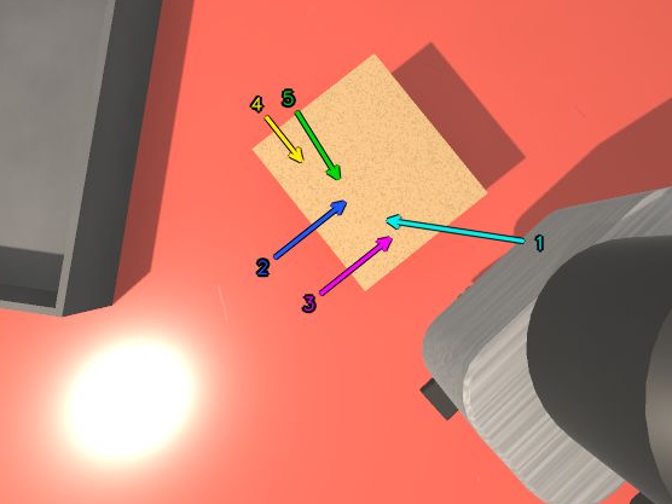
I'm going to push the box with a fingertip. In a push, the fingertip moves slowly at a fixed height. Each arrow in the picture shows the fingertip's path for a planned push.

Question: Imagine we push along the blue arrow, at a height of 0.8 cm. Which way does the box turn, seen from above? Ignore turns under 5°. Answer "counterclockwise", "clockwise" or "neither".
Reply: neither
